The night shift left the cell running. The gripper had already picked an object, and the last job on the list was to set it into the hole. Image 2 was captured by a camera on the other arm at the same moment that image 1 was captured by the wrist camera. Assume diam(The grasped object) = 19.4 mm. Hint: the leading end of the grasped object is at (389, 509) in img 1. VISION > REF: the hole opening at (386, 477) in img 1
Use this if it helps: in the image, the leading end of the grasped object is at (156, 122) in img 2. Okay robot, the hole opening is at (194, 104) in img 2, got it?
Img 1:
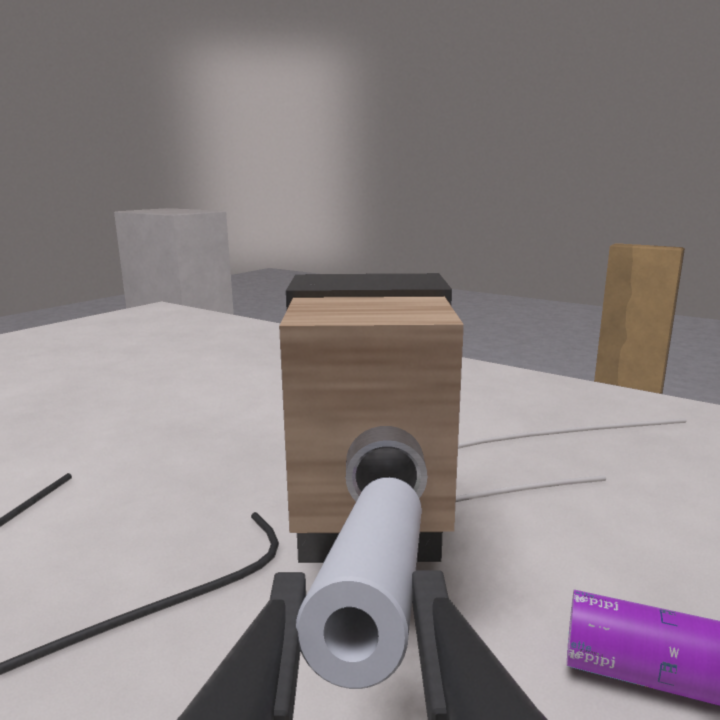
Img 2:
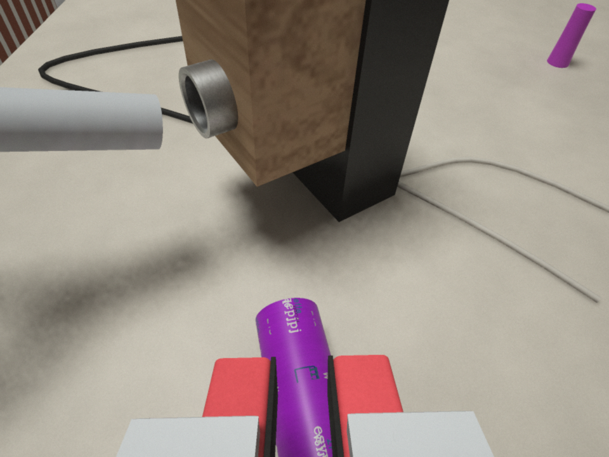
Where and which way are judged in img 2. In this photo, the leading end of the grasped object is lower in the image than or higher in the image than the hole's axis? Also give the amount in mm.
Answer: 2.1 mm lower

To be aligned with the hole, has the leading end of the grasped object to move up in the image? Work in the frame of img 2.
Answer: yes

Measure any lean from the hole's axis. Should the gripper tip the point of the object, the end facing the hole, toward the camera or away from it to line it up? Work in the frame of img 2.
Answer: Toward the camera

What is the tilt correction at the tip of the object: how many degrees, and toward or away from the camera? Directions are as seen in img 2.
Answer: 3° toward the camera

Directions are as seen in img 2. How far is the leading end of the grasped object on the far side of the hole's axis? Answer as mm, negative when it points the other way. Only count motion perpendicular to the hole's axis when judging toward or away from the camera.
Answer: 1.4

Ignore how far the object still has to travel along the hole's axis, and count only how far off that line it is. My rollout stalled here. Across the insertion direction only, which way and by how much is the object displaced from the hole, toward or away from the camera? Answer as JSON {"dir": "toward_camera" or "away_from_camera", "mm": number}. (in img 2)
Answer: {"dir": "away_from_camera", "mm": 1.4}

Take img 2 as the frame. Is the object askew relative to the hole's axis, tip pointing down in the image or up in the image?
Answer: down

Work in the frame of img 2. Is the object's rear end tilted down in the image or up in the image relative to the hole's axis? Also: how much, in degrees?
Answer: 18 degrees up
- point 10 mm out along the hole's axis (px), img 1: (388, 493)
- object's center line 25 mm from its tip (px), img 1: (381, 535)
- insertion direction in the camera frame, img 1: [0.00, -0.30, 0.95]
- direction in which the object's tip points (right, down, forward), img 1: [0.13, -0.02, 0.99]
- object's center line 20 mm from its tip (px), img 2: (95, 121)
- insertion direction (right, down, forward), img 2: [0.83, -0.40, 0.38]
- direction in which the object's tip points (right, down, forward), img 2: [0.86, -0.12, 0.50]
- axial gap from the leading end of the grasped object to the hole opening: 15.2 mm
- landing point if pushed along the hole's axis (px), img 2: (195, 110)
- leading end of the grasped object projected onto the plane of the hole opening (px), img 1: (386, 484)
